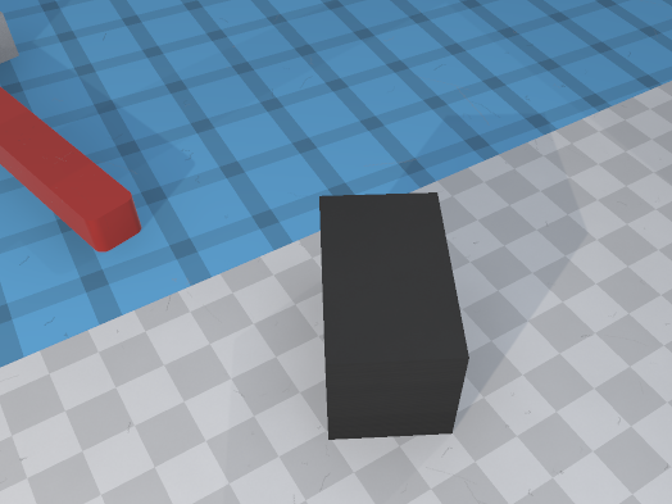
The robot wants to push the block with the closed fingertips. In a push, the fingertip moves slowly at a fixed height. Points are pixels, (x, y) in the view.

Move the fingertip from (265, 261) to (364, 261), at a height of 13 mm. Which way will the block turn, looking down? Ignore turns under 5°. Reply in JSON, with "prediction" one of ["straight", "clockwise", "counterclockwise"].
{"prediction": "clockwise"}
